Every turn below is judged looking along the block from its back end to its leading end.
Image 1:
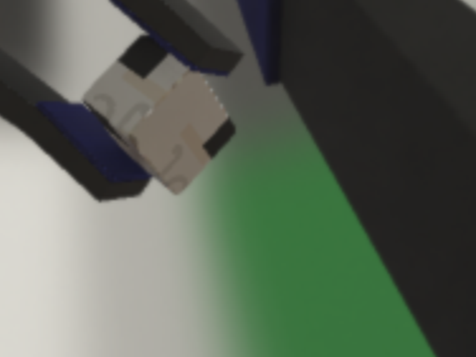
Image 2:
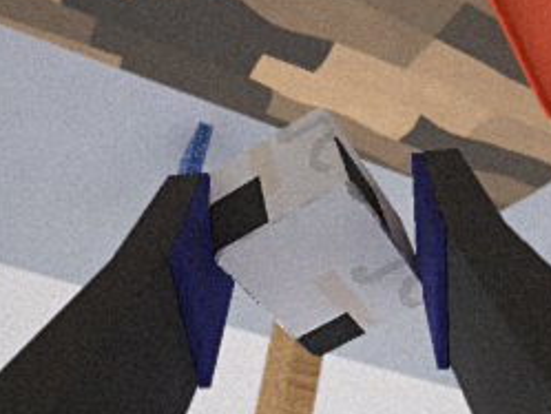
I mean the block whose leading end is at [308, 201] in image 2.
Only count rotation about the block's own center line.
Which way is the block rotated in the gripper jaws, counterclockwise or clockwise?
counterclockwise

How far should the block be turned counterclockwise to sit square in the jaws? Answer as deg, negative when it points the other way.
-23.5
